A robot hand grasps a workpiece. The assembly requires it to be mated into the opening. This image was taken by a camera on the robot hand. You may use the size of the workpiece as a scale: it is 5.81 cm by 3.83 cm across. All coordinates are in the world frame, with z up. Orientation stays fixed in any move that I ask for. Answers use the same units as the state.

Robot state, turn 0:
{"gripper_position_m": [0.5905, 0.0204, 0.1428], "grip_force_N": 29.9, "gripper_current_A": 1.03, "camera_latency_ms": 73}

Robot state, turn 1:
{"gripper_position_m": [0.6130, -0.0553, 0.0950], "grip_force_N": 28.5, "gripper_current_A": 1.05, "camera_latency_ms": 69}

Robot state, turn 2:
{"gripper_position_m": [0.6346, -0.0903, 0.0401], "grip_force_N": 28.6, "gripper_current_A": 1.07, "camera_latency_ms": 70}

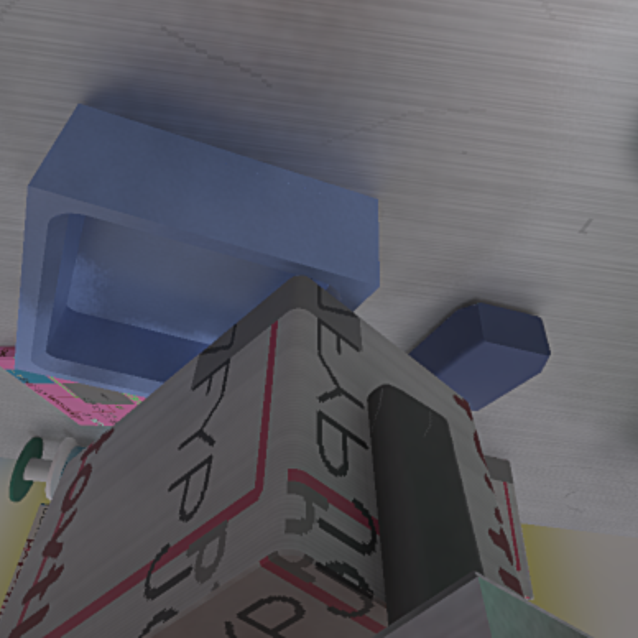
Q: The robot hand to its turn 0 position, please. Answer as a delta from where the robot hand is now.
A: [-0.0441, 0.1107, 0.1027]
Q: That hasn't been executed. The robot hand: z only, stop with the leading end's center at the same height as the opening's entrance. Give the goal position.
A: [0.6346, -0.0903, 0.0273]
